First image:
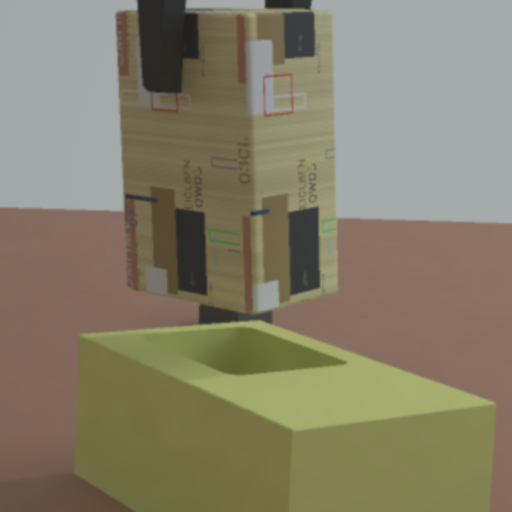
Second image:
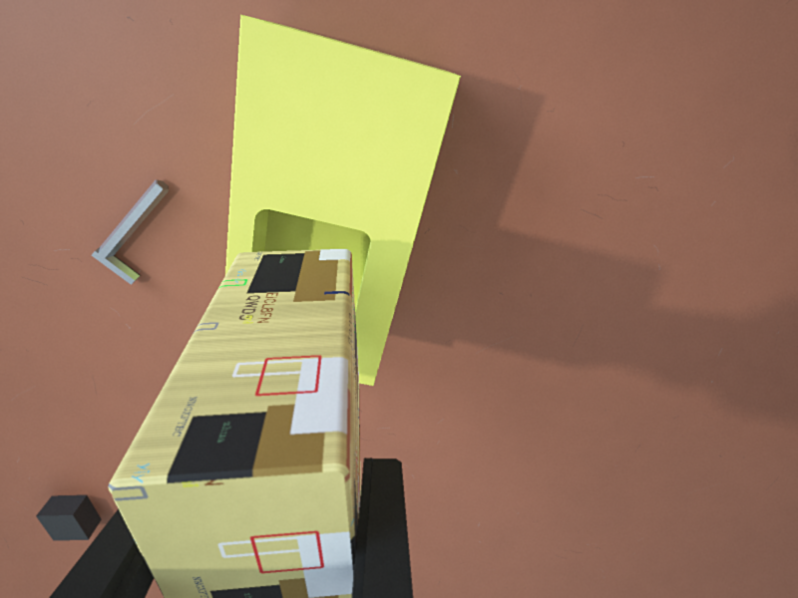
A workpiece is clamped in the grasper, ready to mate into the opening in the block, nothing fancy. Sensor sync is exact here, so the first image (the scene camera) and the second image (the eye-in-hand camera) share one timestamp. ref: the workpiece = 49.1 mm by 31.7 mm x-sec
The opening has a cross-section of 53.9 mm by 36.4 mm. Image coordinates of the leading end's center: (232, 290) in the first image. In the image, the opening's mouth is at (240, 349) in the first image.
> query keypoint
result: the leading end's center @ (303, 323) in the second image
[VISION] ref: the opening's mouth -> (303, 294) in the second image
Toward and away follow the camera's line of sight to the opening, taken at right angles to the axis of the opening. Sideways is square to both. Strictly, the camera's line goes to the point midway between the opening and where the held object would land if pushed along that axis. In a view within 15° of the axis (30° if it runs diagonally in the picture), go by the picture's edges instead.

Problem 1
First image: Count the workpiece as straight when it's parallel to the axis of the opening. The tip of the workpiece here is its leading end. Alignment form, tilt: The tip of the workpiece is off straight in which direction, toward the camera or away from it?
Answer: The tip is off straight by 3° away from the camera.

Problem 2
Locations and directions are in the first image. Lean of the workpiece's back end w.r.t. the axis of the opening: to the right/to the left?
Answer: left

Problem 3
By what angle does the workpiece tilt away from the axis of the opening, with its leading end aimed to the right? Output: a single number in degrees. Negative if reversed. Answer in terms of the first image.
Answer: 4

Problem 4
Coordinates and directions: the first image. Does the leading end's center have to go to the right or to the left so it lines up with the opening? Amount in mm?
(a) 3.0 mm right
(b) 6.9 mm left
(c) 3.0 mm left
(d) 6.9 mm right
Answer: a

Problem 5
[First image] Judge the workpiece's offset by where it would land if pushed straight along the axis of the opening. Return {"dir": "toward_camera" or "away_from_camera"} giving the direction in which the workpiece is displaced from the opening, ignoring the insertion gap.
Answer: {"dir": "toward_camera"}

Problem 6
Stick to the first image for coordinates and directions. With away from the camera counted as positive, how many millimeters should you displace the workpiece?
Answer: 1.1 mm

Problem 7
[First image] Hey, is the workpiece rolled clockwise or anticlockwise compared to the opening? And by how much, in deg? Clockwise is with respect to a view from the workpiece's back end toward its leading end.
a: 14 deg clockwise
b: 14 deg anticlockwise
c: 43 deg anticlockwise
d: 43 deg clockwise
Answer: b
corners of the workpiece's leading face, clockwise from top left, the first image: (128, 289), (212, 269), (337, 292), (254, 314)
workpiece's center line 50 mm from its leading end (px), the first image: (226, 102)
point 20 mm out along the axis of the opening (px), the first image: (244, 275)
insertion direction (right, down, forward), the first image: [-0.06, 0.99, 0.11]
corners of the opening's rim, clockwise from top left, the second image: (255, 206), (373, 233), (342, 366), (243, 347)
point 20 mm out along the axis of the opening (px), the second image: (290, 327)
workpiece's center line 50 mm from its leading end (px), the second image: (279, 457)
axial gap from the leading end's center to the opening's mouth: 15.9 mm
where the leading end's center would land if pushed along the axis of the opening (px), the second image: (312, 298)
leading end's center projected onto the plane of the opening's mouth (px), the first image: (229, 349)
